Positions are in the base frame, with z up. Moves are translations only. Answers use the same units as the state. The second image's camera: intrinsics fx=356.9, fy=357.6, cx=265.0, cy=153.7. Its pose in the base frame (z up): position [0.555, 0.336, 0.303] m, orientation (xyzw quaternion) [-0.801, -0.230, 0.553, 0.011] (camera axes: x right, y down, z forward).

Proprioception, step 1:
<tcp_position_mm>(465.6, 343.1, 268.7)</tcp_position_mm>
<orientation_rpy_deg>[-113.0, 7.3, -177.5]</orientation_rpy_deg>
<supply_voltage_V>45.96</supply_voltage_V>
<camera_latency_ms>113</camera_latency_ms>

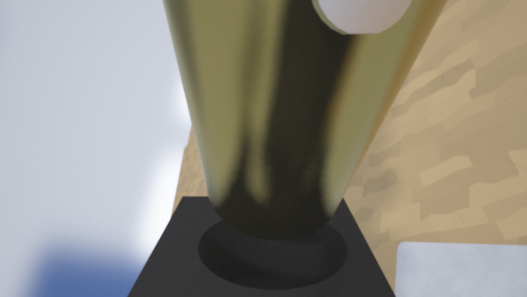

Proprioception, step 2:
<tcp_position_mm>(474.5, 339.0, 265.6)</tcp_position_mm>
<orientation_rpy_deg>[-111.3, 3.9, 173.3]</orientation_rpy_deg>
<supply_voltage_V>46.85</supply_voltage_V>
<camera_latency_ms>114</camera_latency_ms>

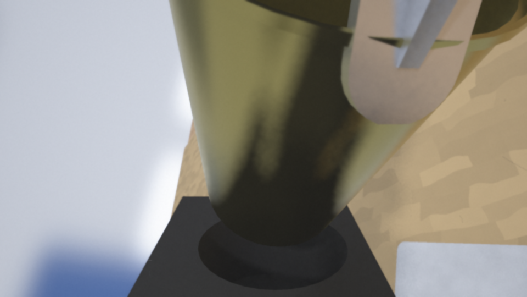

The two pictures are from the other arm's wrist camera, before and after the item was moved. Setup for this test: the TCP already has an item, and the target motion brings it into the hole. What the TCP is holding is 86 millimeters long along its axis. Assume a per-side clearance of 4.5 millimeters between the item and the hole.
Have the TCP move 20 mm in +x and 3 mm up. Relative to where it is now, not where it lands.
(20.0, 0.0, 3.0)
